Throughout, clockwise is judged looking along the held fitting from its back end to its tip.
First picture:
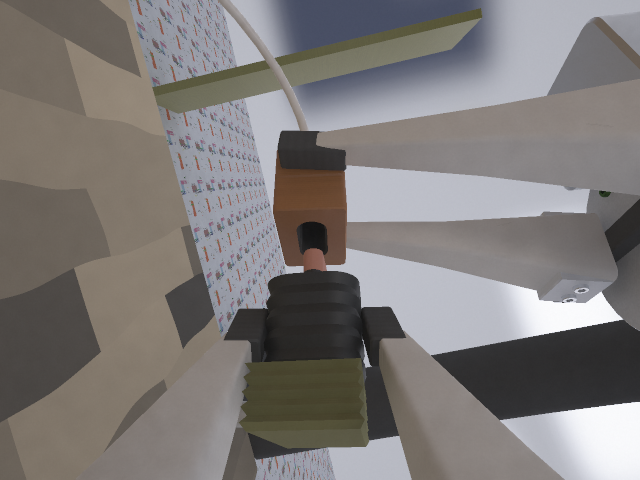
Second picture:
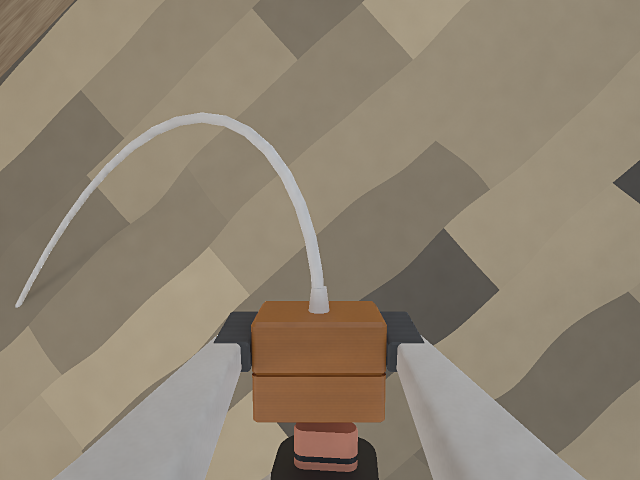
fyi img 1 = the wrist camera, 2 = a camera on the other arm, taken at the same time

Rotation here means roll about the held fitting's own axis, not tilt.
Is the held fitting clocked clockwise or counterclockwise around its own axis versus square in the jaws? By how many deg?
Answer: 8 degrees counterclockwise
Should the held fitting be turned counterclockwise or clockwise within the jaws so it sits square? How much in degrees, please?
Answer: 8 degrees clockwise
